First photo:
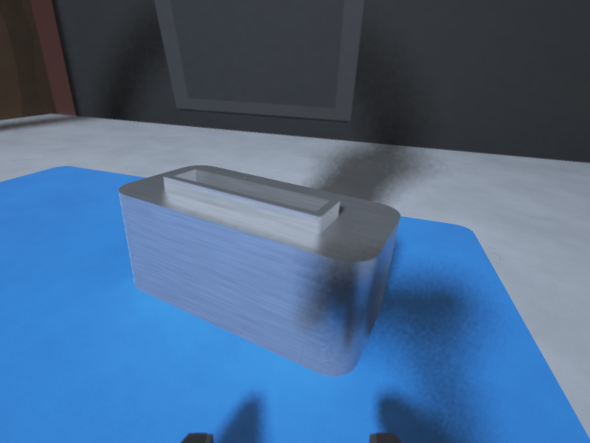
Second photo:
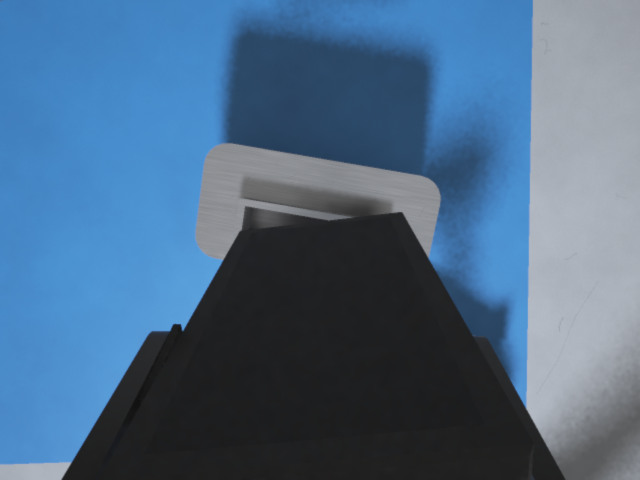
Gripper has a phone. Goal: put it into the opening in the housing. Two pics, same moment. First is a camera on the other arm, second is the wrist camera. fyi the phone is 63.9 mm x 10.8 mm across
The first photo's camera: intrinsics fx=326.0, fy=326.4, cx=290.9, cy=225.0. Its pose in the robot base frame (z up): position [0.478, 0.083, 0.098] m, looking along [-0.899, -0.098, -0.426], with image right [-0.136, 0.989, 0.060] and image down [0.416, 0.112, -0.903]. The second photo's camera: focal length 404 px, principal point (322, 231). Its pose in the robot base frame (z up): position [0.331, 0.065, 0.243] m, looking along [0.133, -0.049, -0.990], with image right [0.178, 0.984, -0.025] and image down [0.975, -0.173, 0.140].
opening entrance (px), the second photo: (312, 232)
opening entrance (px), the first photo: (247, 187)
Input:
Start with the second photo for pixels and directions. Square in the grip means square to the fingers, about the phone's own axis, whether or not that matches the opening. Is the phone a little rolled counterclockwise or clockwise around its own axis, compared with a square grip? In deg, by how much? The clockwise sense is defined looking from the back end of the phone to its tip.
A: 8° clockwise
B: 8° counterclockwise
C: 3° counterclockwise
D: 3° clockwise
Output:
B
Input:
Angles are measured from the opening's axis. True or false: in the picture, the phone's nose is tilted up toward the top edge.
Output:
True
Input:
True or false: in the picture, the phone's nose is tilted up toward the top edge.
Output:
True
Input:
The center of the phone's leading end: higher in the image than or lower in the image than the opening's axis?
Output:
higher
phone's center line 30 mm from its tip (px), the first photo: (259, 16)
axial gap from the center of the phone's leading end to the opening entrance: 0.029 m
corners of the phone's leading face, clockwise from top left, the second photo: (243, 232), (399, 213), (400, 234), (247, 252)
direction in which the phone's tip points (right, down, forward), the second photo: [0.01, -0.35, 0.94]
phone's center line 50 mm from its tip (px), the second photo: (320, 296)
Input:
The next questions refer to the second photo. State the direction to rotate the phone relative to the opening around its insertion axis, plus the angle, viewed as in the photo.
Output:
clockwise, 17°
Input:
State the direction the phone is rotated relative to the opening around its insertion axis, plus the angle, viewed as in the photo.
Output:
counterclockwise, 17°
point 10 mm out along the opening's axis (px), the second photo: (311, 235)
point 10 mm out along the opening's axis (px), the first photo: (247, 163)
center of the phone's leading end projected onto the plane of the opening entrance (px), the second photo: (323, 224)
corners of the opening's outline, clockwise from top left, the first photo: (173, 176), (195, 169), (330, 200), (315, 211)
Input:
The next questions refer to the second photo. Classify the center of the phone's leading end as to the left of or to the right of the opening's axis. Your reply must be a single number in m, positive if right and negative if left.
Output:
0.005
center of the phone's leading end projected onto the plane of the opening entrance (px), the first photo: (262, 186)
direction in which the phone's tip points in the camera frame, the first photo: [0.00, 0.79, 0.61]
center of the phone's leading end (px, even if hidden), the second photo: (321, 233)
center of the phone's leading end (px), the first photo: (263, 112)
